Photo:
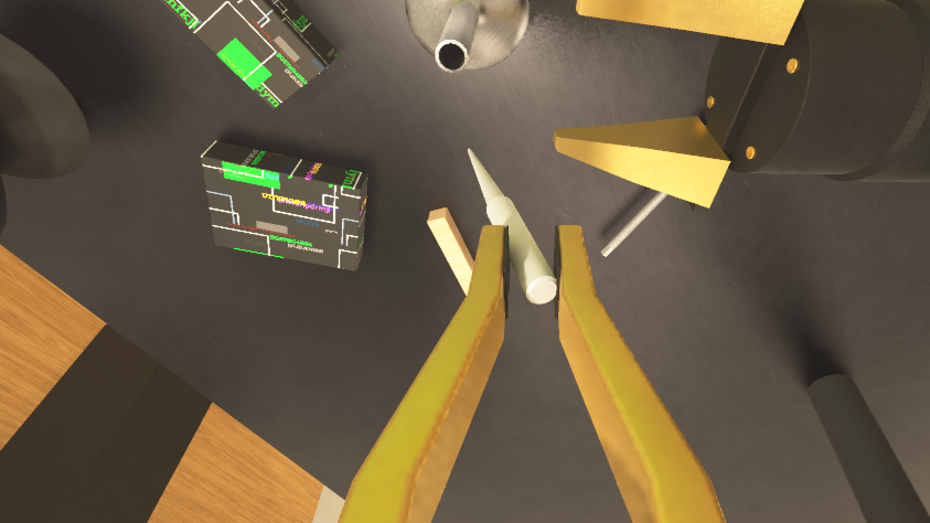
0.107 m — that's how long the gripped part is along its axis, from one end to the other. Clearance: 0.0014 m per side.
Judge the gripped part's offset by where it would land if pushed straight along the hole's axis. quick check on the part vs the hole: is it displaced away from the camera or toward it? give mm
away from the camera, 38.0 mm

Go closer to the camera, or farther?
Closer.

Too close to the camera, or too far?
Too far.

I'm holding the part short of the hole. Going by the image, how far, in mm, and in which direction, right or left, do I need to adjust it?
16.2 mm, left

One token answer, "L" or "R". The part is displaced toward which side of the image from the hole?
R

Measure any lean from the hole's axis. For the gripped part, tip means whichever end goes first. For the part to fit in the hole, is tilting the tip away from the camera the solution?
No

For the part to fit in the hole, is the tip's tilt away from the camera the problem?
Yes

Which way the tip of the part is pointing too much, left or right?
It points too much to the left.
